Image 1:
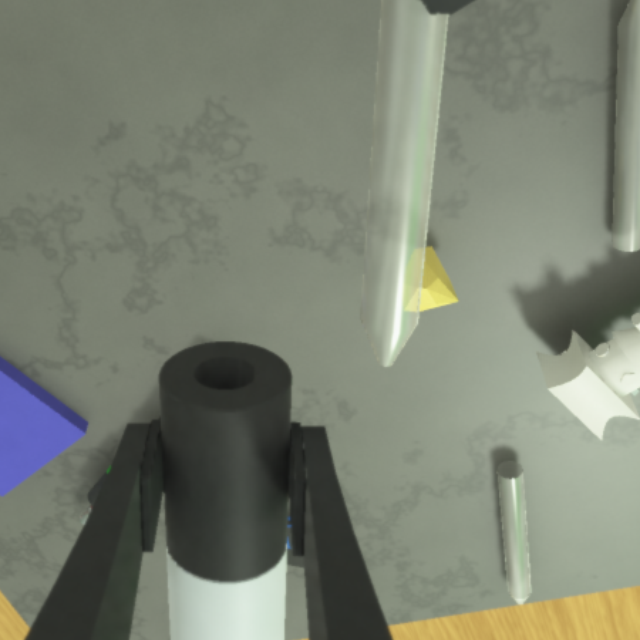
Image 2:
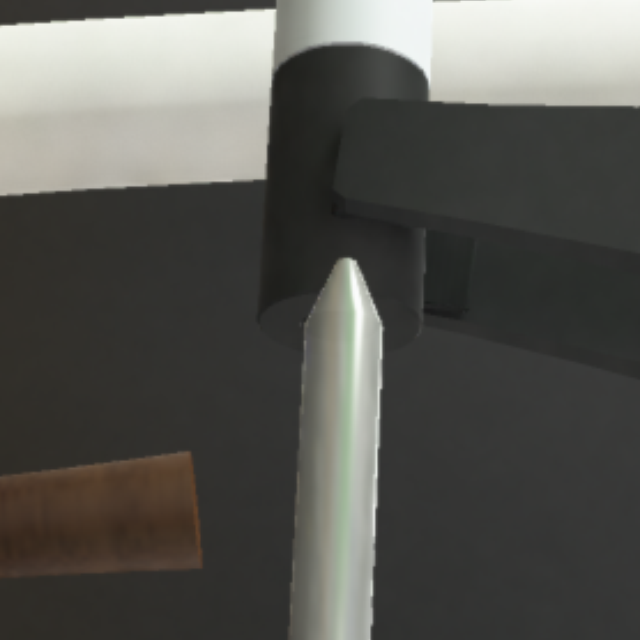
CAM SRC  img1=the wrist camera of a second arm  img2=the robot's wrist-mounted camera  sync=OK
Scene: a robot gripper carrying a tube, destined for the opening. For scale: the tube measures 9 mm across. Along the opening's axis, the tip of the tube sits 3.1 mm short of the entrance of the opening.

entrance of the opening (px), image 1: (225, 373)
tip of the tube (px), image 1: (385, 363)
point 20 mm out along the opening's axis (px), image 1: (224, 264)
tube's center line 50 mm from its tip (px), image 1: (411, 50)
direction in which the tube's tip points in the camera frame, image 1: [0.03, 0.89, 0.45]
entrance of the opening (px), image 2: (339, 326)
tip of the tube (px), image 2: (346, 262)
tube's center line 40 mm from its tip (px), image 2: (331, 594)
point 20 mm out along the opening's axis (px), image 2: (332, 468)
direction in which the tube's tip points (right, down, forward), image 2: [0.05, -0.97, 0.24]
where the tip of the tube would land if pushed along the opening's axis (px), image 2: (348, 238)
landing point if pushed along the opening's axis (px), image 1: (384, 379)

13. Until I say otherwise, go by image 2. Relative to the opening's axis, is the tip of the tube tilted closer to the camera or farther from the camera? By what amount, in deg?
0 degrees

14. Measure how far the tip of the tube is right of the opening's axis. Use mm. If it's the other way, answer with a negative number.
0.6

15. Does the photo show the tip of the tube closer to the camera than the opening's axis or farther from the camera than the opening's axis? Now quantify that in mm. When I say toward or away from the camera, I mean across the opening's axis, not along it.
closer, 26.0 mm

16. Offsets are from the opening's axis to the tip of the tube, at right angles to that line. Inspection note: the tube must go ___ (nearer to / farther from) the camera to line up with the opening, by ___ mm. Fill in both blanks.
Farther from, 26.0 mm

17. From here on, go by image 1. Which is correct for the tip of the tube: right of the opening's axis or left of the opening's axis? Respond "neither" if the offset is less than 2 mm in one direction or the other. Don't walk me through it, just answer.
right

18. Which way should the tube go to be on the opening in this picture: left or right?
left
